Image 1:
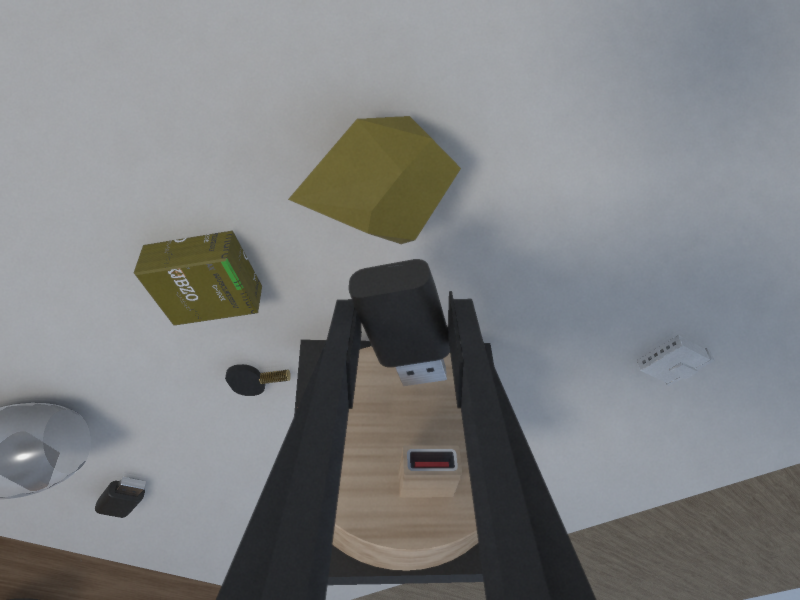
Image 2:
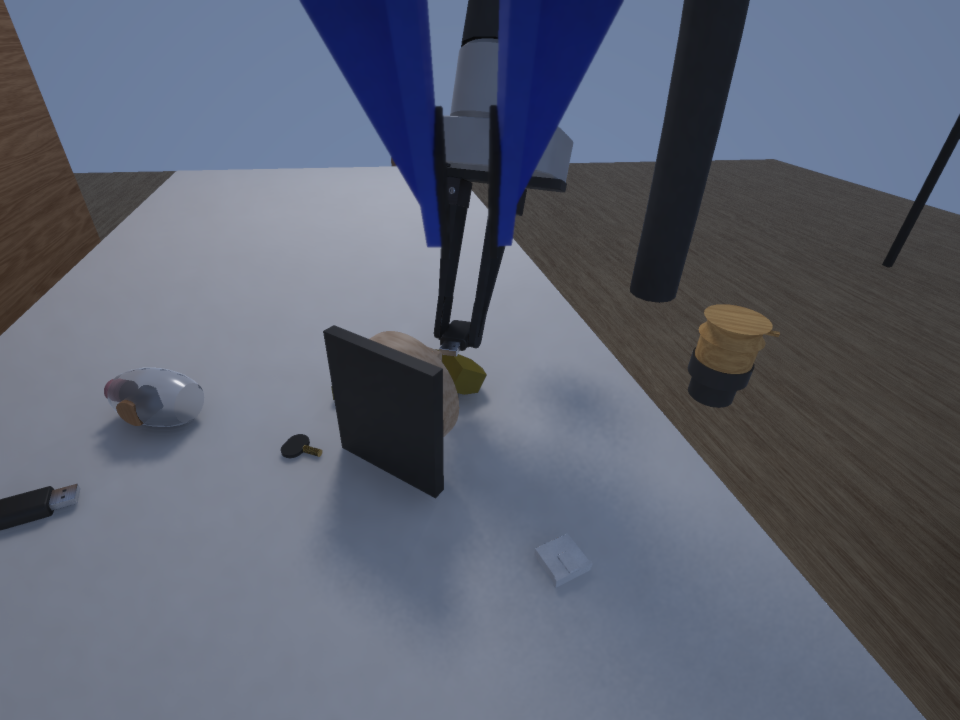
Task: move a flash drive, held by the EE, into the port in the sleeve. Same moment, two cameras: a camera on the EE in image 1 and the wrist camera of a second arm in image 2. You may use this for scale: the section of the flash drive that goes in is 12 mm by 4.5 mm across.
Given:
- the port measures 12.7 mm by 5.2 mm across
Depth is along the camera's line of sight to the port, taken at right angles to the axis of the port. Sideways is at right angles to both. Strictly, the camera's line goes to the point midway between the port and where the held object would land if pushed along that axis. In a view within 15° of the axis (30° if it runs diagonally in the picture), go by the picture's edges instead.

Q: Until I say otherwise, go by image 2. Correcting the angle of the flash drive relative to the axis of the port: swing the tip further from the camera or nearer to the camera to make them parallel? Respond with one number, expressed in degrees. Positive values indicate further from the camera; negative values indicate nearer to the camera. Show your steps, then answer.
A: Tip at [447, 352]
30 mm back along its center line: [460, 332]
If it were straight, that would be at [472, 333]
The difference has a component of 7.4 px further from the camera
At about 1.03 px/mm, that's 7.4 / 1.03 = 7.2 mm
Its rear end leans asin(7.2 / 30) = 14° that way, so its tip points nearer to the camera
So: 14
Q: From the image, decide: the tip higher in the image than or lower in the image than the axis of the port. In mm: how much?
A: Lower, 5.6 mm
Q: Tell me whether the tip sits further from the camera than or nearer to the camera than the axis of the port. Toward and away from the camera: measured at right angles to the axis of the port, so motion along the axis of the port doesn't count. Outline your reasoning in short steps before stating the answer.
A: Image 2: tip at [447, 352], port at [430, 354]
Image 1: tip at [424, 376], port at [432, 459]
Let g be the gap along the axis, d the offset away from image 2's camera, and s the offset downward in image 2
s ≈ 5.6 mm
In image 2 it looks 9.4 mm out along the axis: 0.75 g - 0.66 d + 0.01 s = 9.4
In image 1 it looks -7.8 mm across the axis (right is positive): -0.87 d + 0.49 s = -7.8
Solving: g = 23.1 mm, d = 12.1 mm
So: Further
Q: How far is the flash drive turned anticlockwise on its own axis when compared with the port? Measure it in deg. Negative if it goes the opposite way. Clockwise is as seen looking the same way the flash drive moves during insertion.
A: -2
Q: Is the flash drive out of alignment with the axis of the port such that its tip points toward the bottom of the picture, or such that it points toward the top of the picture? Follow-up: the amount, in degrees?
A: Down, 12°
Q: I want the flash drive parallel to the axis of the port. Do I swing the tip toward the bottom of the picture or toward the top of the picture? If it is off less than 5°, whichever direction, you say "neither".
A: Up
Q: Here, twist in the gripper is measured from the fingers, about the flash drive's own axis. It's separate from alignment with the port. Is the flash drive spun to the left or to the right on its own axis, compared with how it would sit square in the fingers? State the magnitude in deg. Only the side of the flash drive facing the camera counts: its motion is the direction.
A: Right, 1°
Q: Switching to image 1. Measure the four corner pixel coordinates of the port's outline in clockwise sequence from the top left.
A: [409, 451], [453, 451], [455, 468], [410, 468]
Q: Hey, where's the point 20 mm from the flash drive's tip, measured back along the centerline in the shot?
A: [407, 330]
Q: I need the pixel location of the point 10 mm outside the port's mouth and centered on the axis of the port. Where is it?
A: [436, 443]
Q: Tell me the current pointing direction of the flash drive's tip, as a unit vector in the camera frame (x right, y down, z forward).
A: [0.23, 0.65, 0.72]
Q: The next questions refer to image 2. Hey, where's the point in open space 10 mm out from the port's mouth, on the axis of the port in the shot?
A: [440, 346]
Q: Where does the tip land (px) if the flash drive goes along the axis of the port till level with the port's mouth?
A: [426, 369]
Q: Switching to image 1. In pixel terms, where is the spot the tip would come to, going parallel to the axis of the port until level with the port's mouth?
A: [415, 420]
